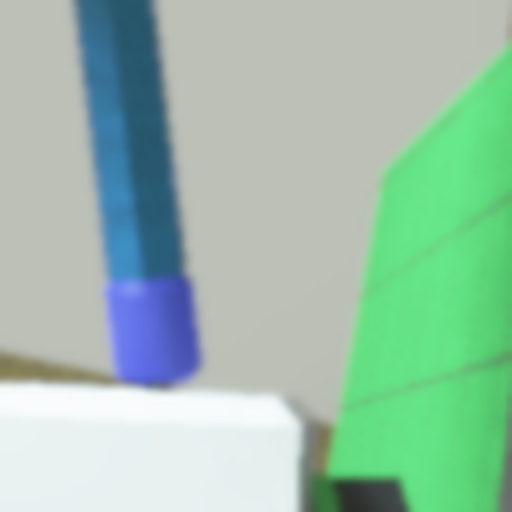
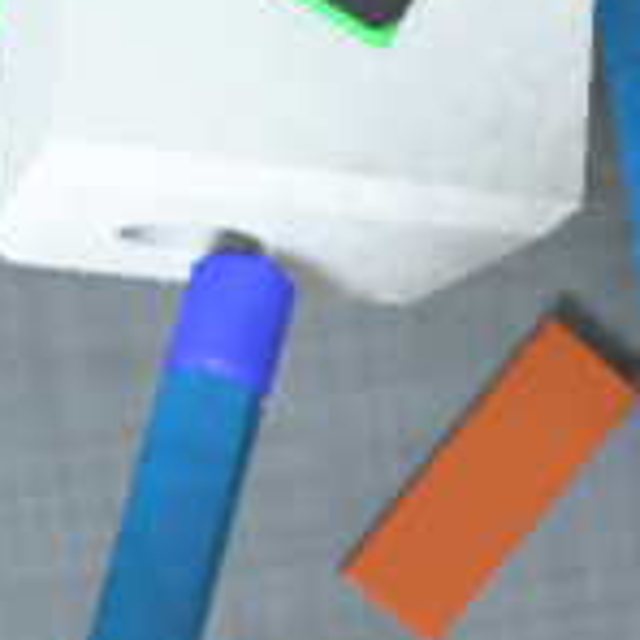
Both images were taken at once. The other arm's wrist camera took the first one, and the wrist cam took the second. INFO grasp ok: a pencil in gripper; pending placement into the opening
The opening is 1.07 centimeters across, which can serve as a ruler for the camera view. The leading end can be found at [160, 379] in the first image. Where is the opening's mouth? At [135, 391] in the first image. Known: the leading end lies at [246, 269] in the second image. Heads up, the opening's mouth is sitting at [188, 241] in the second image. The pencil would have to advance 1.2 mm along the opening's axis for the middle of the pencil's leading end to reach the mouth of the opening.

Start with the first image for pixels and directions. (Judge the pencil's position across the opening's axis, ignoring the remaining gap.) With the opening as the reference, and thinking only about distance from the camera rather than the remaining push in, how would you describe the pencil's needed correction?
Closer to the camera

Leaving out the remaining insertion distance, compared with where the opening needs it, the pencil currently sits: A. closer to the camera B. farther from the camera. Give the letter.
B

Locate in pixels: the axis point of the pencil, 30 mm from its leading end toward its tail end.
[122, 64]

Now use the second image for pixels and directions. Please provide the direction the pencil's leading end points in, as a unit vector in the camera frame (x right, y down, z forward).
[0.26, -0.95, 0.18]

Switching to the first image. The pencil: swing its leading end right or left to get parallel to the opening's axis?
Left

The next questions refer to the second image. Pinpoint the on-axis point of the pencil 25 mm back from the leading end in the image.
[162, 576]

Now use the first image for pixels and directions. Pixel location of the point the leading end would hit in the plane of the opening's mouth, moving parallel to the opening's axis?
[159, 392]

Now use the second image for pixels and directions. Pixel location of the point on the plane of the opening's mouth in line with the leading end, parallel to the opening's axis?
[247, 253]

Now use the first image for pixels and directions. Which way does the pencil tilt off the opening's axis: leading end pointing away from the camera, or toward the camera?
Away

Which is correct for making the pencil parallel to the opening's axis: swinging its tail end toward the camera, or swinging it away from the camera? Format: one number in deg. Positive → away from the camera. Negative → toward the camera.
13.3

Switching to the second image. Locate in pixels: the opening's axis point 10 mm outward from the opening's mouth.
[181, 375]

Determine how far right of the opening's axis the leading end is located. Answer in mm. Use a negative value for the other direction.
4.5

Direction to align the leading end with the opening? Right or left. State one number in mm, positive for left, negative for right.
4.5
